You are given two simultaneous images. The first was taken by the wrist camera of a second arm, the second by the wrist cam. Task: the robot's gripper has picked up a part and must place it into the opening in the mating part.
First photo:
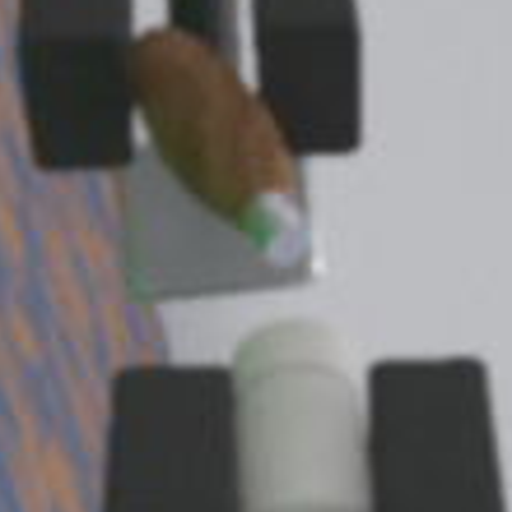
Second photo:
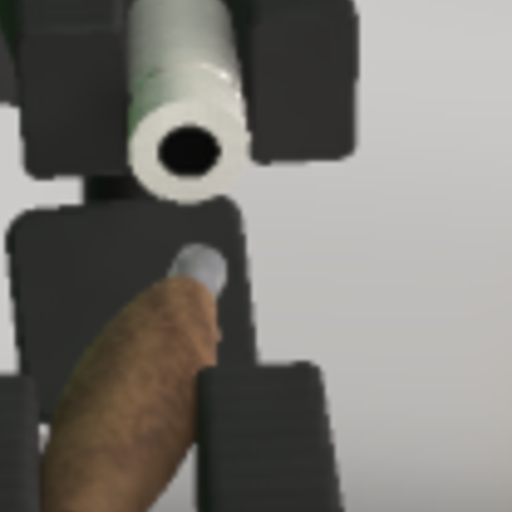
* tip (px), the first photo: (288, 245)
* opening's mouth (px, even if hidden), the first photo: (292, 365)
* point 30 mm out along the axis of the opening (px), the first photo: (274, 173)
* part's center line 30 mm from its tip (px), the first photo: (171, 73)
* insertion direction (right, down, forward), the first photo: [0.07, 0.64, -0.76]
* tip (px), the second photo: (202, 265)
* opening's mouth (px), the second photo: (189, 152)
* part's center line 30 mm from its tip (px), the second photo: (91, 492)
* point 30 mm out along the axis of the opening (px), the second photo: (207, 347)
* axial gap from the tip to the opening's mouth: 11.9 mm
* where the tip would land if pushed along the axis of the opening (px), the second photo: (195, 192)
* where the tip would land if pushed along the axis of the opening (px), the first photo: (296, 326)
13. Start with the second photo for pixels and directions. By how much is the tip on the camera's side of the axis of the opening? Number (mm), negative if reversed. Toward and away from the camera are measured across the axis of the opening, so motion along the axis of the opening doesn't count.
-4.4
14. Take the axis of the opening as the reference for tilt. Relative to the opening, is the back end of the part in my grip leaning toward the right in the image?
No
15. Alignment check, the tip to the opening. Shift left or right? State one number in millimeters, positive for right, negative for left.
-0.2
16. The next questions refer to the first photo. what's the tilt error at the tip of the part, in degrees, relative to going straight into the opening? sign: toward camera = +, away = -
-4°
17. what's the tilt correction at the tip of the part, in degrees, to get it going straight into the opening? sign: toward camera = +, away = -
+4°
